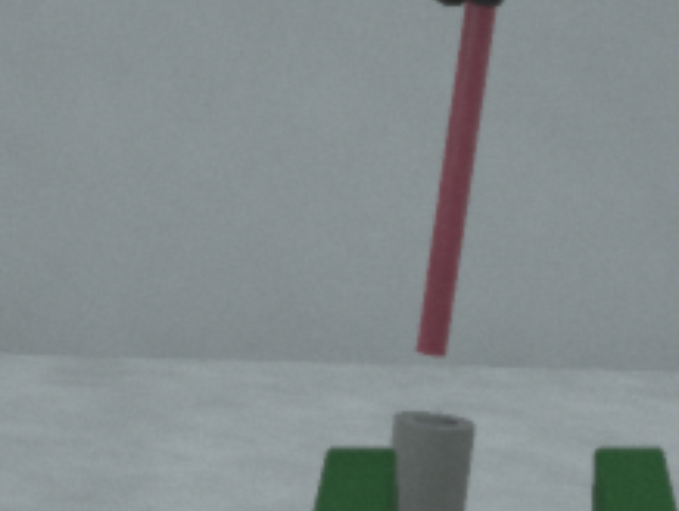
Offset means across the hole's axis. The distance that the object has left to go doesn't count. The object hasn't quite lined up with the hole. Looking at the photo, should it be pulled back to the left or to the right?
It should be pulled back to the right.

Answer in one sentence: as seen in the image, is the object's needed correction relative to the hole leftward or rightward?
Its needed correction is rightward.
